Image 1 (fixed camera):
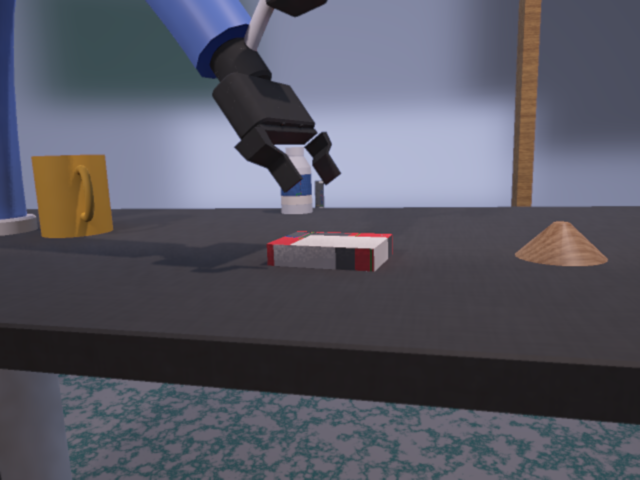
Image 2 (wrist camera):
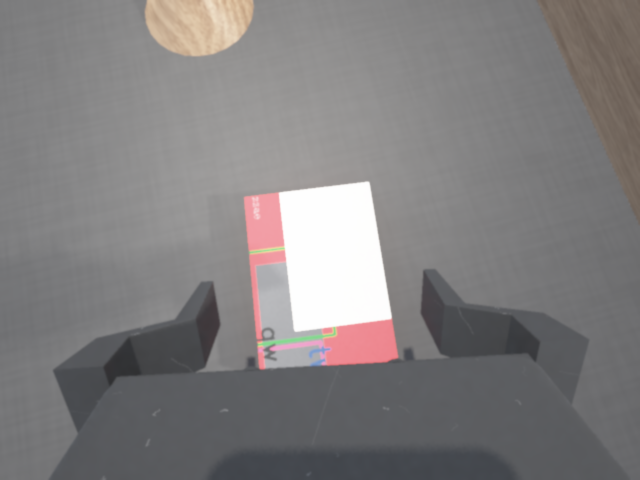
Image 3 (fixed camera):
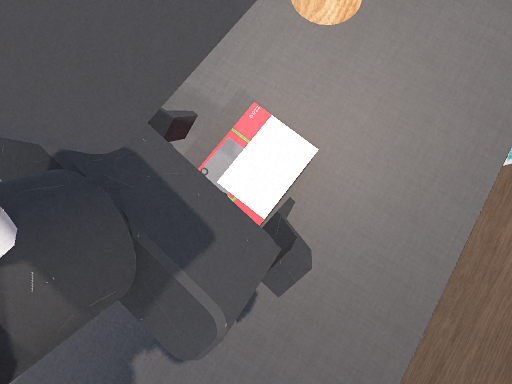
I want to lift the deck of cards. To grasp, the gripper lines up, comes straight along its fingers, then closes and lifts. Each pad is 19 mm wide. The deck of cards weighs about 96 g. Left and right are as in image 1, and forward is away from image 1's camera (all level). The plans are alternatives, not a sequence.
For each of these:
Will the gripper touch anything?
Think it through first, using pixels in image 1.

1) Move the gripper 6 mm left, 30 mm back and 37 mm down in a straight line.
Path of the gripper's tip: (315, 182) to (309, 229)
Height above the table: 69 mm to 32 mm
Nothing is in the way.
Answer: No.

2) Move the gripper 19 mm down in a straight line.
Path of the gripper's tip: (315, 182) to (315, 203)
Height above the table: 69 mm to 50 mm
Nothing is in the way.
Answer: No.

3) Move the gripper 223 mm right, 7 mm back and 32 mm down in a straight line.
Path of the gripper's tip: (315, 182) to (571, 211)
Height above the table: 69 mm to 37 mm
Nothing is in the way.
Answer: No.
